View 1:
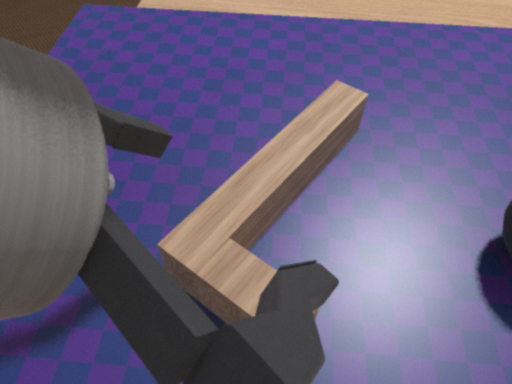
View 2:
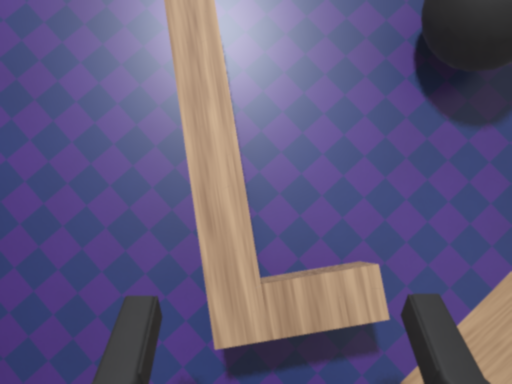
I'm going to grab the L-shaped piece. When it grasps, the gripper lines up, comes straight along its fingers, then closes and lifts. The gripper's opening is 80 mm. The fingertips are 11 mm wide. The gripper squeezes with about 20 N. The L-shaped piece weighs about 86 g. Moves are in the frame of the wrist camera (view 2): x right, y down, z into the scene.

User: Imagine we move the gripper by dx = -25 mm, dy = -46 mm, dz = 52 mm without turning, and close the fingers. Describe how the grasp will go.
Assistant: It's held firmly, and lifts cleanly.

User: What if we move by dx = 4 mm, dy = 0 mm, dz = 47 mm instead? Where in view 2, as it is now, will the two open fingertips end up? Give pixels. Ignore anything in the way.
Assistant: [193, 276] and [374, 275]

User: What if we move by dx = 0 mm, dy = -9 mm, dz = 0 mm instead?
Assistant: [160, 280] and [403, 278]
